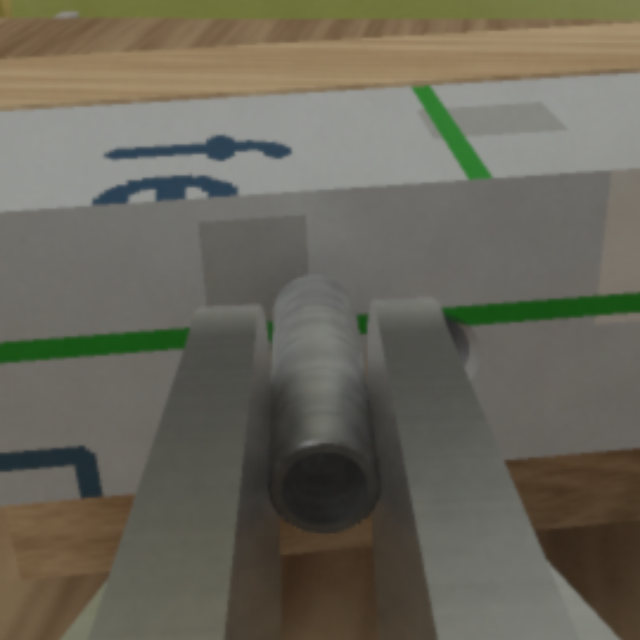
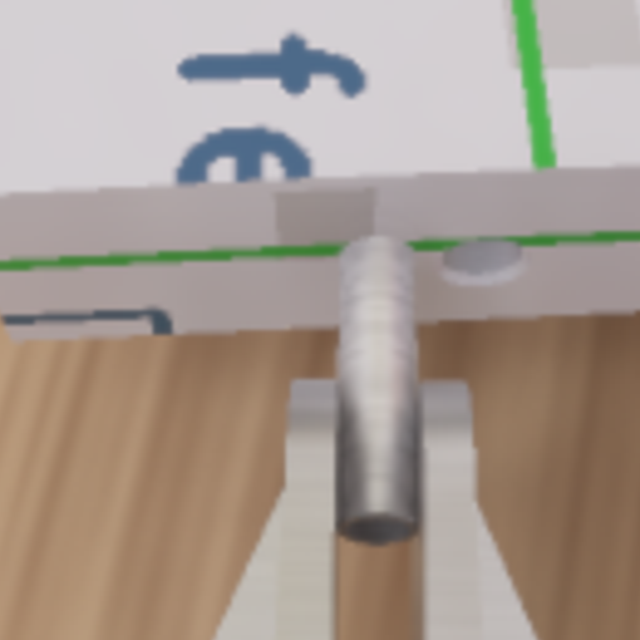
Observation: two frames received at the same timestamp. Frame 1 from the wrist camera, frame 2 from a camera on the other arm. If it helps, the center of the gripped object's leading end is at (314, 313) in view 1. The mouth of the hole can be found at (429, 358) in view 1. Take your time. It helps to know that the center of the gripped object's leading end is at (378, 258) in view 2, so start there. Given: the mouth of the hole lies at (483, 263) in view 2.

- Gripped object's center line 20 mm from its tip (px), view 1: (322, 448)
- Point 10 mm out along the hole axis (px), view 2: (494, 366)
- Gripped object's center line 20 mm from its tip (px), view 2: (377, 478)
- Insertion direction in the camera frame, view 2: [-0.09, -0.89, 0.45]
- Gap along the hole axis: 3 mm
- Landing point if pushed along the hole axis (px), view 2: (376, 231)
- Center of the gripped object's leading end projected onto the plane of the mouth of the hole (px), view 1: (311, 297)
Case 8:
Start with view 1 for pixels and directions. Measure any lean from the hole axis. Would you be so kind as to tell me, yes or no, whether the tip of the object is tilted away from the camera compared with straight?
Yes
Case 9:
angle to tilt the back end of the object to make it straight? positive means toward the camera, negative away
-6°
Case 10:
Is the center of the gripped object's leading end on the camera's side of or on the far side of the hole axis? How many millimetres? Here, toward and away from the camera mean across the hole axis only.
Camera's side, 9 mm
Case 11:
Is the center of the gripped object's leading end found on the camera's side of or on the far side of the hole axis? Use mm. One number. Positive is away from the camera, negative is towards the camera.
-9
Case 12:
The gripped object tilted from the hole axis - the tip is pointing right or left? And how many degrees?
Right, 3°
